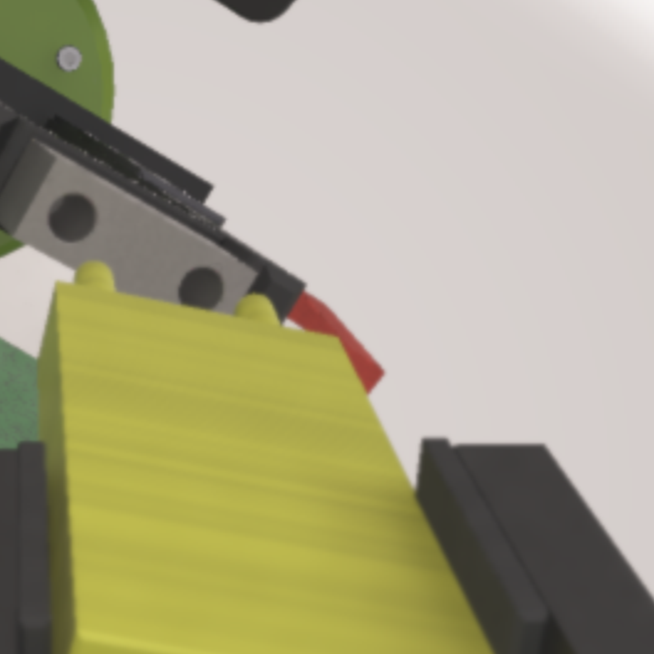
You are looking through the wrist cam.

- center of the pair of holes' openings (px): (138, 255)
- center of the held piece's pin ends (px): (173, 294)
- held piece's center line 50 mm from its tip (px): (230, 515)
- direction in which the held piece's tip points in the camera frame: [-0.02, -0.46, 0.89]
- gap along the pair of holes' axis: 10 mm
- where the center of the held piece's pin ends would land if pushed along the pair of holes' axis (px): (147, 272)
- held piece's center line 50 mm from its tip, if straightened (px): (364, 455)
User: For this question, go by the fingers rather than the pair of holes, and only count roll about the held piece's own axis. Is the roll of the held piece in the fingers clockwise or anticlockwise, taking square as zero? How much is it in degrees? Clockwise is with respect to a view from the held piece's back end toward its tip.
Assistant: clockwise, 13 degrees
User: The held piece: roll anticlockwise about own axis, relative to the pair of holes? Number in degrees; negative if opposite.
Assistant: +19
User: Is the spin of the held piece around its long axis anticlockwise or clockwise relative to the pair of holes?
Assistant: anticlockwise
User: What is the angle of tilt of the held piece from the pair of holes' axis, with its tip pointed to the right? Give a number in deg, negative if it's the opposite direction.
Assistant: +12
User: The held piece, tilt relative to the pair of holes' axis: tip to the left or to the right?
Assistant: right
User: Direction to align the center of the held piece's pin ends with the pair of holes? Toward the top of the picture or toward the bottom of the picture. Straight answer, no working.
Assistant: up
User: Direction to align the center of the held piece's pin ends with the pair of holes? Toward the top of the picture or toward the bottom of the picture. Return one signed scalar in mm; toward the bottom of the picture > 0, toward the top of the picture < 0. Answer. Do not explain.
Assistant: -2
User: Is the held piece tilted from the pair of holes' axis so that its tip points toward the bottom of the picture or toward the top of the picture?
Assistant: up
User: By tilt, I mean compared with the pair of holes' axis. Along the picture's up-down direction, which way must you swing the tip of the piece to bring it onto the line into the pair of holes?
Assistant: Downward
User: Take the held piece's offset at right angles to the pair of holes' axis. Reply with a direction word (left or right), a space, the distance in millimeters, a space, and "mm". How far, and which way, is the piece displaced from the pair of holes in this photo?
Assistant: right 1 mm
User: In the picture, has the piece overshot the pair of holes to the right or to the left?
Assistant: It has overshot to the right.
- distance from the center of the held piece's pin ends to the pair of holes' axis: 2 mm
